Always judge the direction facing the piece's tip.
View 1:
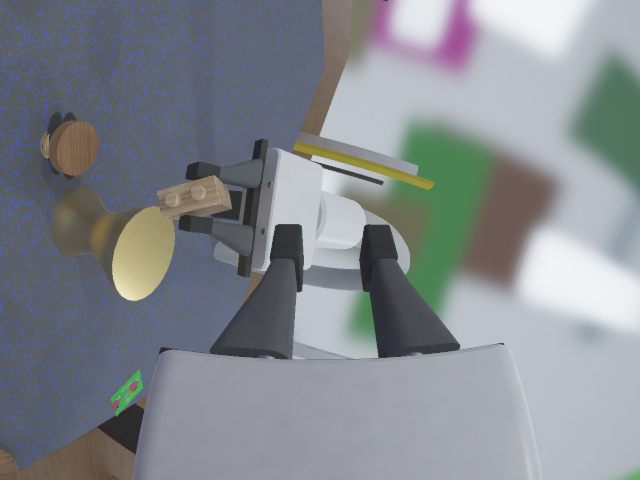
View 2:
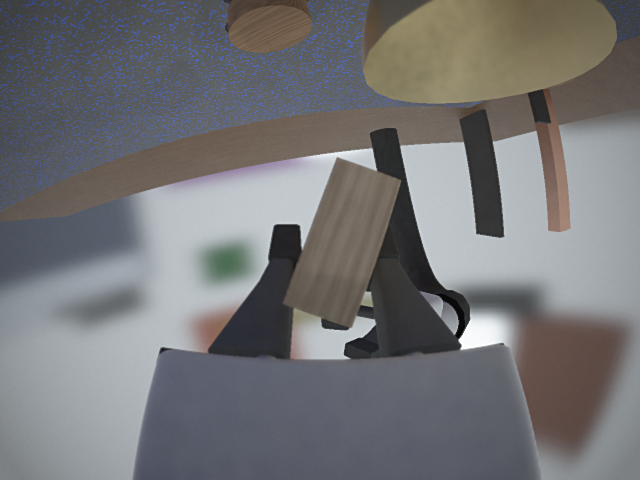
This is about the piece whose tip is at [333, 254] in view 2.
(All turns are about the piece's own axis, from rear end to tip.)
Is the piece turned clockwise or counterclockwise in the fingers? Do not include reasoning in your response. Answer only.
counterclockwise
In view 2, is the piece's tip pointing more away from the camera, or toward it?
away
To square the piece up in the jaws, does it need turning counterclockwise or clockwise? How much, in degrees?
clockwise, 20°
